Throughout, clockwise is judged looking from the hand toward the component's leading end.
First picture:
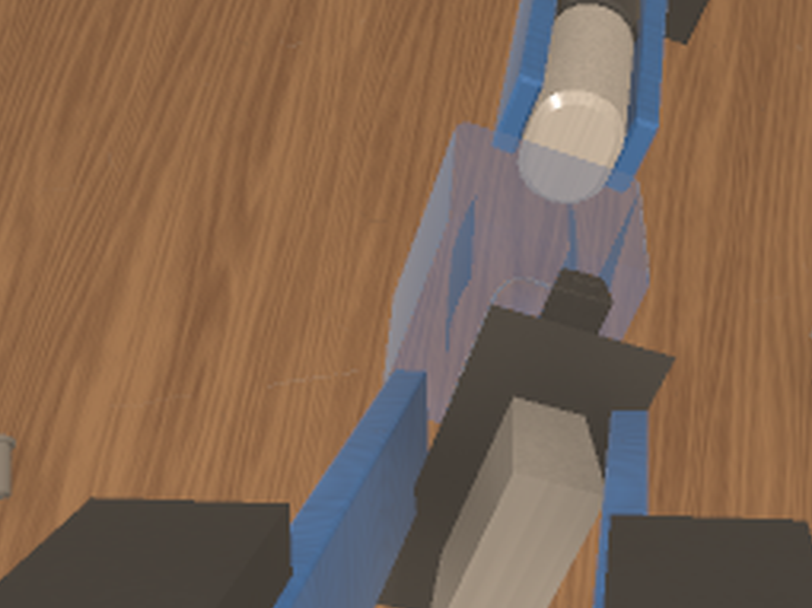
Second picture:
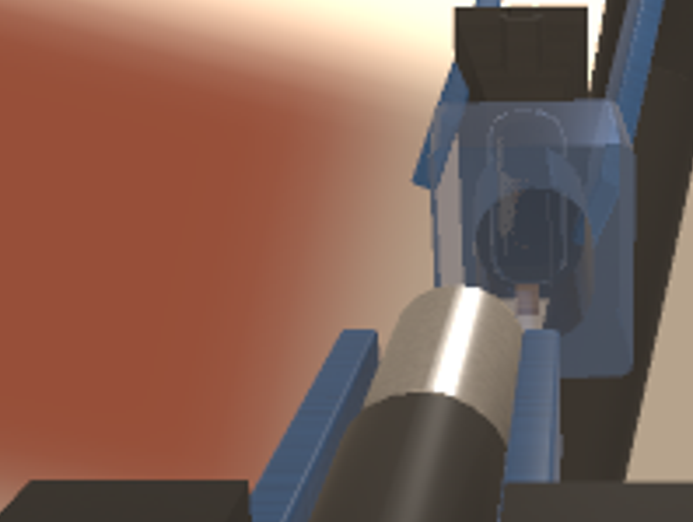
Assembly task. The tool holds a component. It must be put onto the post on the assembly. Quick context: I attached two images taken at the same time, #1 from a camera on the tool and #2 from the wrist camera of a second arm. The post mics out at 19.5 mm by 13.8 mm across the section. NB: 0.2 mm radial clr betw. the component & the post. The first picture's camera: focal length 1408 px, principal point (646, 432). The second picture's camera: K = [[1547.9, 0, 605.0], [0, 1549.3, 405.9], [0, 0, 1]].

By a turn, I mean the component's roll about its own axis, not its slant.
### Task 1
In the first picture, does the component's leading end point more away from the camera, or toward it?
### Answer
Away

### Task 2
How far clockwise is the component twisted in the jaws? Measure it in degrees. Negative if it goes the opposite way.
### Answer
21

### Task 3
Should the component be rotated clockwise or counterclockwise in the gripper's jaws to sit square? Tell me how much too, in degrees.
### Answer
21° counterclockwise
